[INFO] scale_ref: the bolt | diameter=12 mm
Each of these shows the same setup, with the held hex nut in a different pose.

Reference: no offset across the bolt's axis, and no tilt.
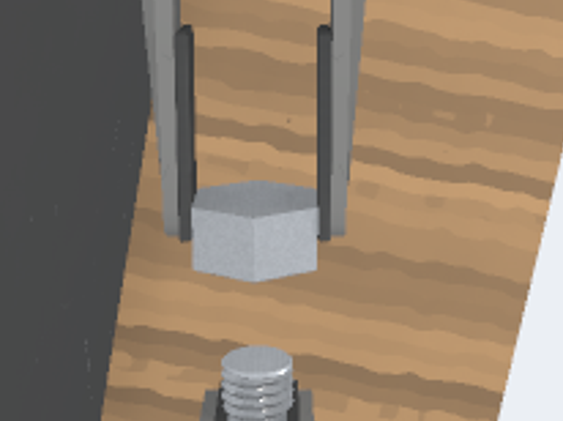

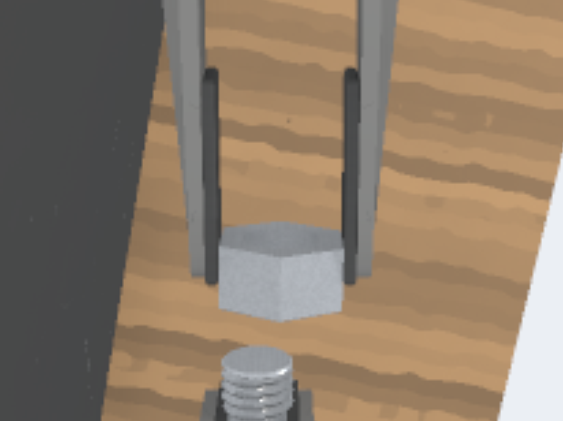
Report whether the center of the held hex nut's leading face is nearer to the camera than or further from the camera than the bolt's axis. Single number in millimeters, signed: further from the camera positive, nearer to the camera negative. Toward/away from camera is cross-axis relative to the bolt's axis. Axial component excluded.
-0.7
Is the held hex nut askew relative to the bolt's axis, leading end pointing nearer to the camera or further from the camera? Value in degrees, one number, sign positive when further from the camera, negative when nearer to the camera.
-2.7
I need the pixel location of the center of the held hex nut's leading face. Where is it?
(280, 299)
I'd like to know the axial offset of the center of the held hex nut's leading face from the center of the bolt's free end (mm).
10.6

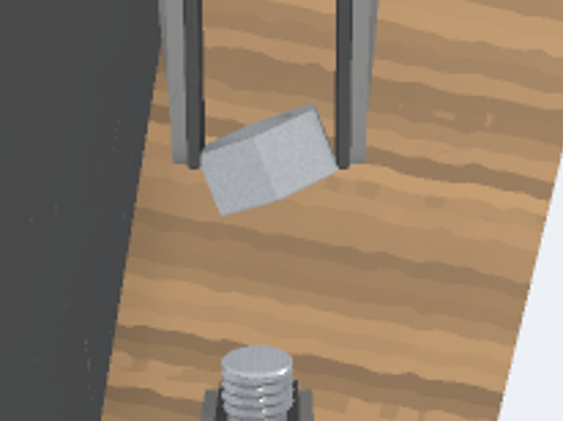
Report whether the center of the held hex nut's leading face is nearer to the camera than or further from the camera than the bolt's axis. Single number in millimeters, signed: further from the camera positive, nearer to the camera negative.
0.6
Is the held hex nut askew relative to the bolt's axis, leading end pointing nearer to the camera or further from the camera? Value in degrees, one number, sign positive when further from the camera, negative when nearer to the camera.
-6.1
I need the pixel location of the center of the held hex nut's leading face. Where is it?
(280, 188)
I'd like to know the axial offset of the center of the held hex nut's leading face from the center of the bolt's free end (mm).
28.8

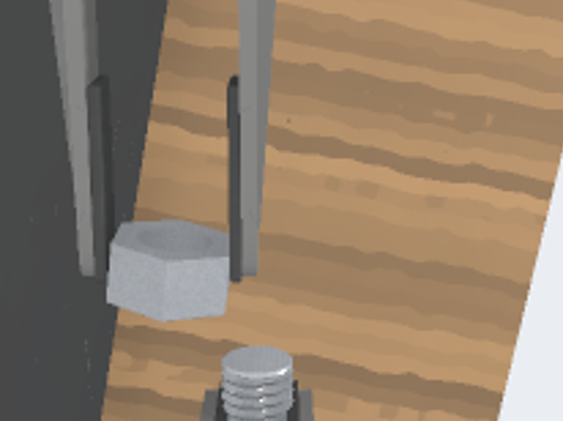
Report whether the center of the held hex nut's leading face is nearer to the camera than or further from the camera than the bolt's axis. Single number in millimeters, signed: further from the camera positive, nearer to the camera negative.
7.3
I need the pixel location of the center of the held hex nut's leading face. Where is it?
(169, 297)
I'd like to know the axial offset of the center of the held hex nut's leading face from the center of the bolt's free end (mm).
8.4

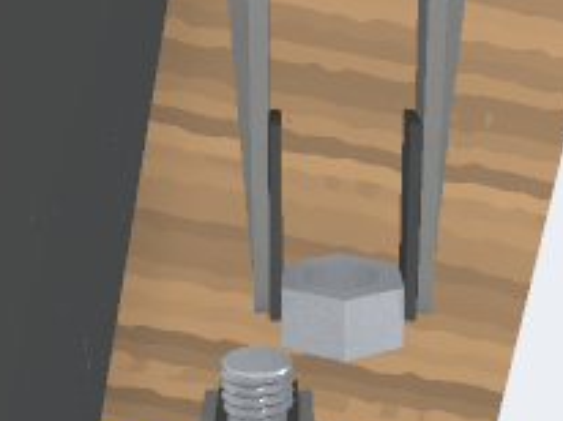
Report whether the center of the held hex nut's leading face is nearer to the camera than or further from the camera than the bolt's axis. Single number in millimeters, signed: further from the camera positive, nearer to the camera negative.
1.6
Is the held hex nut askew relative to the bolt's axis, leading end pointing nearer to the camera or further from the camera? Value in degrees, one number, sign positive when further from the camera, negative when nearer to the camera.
0.0
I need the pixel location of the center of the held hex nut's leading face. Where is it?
(340, 334)
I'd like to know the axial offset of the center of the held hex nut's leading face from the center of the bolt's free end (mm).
3.7

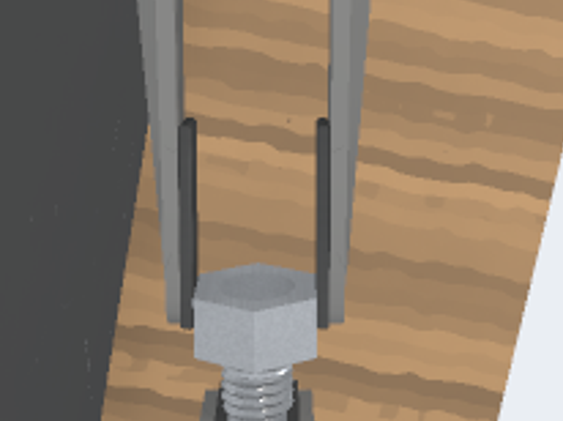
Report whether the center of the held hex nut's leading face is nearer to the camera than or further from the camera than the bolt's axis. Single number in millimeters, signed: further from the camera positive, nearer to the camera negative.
0.0
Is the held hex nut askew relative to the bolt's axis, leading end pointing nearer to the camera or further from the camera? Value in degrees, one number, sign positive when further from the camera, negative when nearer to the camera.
0.1
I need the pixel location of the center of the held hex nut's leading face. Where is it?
(256, 345)
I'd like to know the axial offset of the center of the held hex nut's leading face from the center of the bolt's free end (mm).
2.5

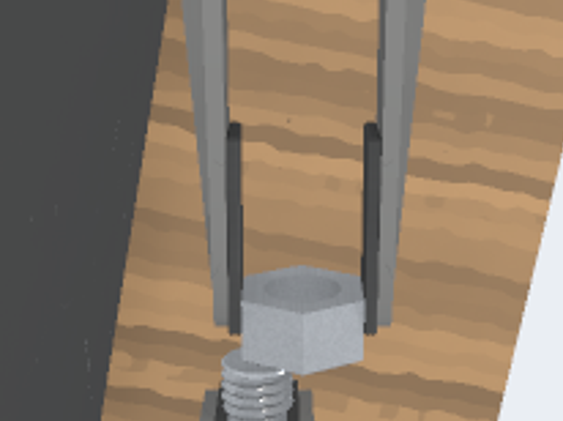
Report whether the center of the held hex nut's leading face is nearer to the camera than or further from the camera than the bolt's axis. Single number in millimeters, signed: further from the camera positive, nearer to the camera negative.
0.2
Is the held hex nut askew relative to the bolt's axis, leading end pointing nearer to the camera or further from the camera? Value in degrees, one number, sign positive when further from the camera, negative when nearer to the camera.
0.0
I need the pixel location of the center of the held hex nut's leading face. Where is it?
(302, 347)
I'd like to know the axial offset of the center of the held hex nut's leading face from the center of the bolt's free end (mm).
2.0

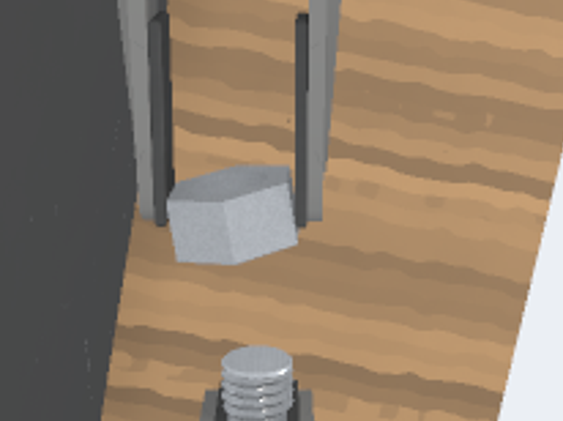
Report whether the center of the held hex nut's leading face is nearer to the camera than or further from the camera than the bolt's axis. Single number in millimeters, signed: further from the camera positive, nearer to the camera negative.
3.0
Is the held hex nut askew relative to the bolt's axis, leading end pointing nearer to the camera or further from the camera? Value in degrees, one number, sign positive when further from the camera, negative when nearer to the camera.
-0.7
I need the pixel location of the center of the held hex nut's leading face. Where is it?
(240, 243)
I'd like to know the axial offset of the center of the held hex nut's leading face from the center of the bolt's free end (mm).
18.9
